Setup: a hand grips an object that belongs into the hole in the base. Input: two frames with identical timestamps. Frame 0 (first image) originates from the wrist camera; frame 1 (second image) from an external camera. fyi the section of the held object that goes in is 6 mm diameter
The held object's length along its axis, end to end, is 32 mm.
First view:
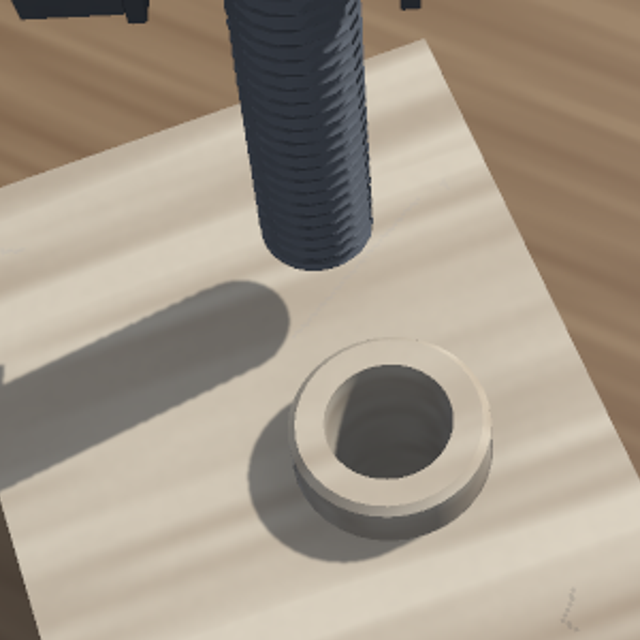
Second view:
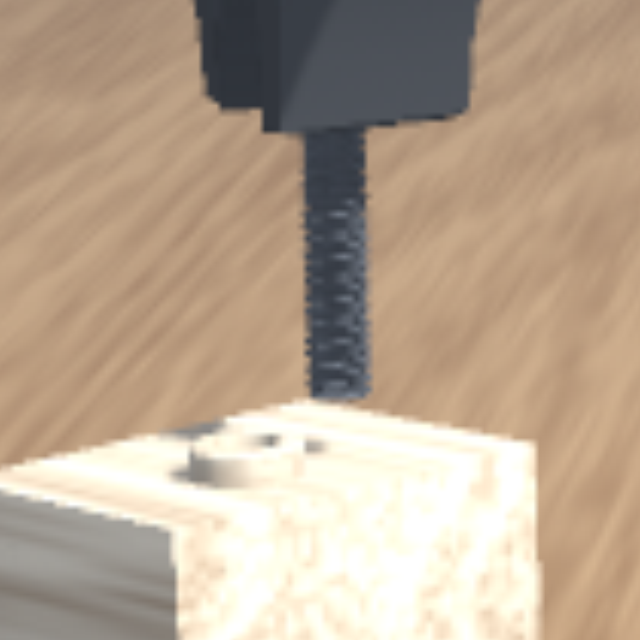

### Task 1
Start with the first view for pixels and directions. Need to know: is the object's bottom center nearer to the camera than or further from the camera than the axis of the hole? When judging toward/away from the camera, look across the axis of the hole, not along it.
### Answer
further

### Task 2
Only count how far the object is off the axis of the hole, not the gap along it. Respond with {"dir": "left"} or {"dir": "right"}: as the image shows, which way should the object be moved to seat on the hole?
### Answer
{"dir": "right"}

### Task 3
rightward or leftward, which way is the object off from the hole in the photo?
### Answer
leftward

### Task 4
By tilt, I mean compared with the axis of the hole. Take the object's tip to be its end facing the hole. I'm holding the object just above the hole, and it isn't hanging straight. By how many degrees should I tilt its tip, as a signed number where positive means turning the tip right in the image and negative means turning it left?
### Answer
2.2°
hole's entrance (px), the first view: (388, 421)
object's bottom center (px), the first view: (316, 225)
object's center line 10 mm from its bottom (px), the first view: (303, 103)
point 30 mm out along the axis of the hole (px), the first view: (333, 17)
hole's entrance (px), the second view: (245, 441)
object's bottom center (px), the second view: (339, 394)
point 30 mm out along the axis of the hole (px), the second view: (231, 105)
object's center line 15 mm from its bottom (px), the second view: (335, 230)
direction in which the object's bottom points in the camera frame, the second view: [0.06, 0.93, 0.36]
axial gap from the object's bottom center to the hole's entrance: 2.4 mm
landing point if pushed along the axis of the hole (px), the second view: (339, 420)
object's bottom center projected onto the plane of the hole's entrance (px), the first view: (321, 251)

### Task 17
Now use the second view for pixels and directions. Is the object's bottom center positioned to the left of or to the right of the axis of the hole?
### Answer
right

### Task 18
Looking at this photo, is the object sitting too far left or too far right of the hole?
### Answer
It's sitting too far right.

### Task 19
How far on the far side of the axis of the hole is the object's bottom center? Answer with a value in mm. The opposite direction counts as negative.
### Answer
6.8

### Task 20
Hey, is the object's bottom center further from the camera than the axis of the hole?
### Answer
yes
